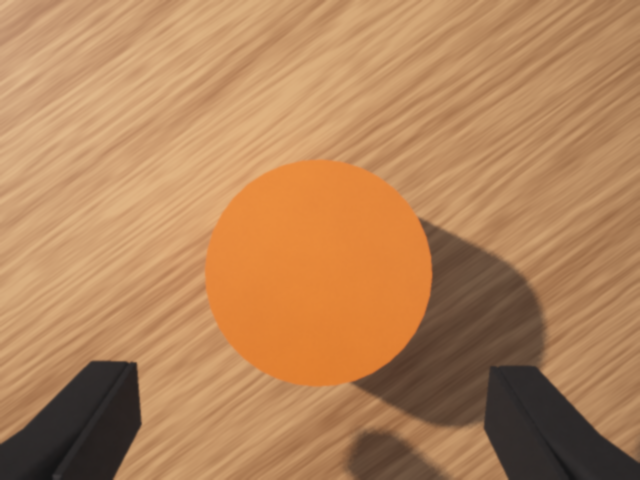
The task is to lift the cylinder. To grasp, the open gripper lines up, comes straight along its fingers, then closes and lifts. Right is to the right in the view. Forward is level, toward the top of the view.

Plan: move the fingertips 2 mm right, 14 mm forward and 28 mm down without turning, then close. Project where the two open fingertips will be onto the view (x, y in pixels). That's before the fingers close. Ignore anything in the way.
[180, 308] and [458, 312]

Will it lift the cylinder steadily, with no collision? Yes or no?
Yes

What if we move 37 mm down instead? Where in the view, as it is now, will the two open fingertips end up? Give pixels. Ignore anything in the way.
[182, 355] and [444, 358]

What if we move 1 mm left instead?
[134, 393] and [481, 397]
